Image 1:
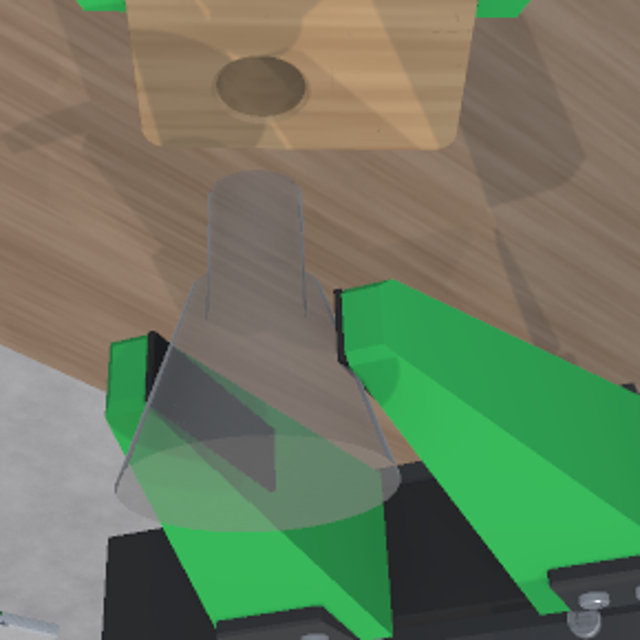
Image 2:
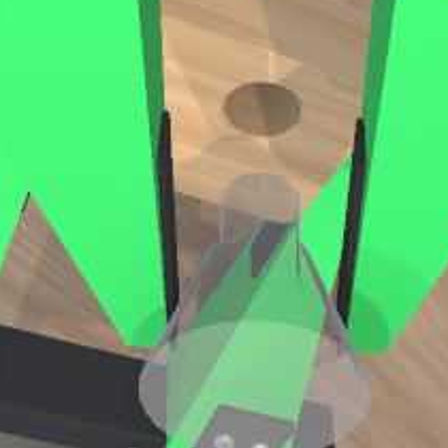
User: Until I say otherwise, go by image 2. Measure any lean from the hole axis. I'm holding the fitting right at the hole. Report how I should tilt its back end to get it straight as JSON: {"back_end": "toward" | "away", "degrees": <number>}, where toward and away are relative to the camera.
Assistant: {"back_end": "away", "degrees": 7}
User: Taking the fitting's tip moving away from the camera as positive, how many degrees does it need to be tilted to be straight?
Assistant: -7°
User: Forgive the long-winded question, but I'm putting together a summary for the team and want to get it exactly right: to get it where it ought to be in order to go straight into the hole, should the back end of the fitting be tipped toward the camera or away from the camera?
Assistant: Away
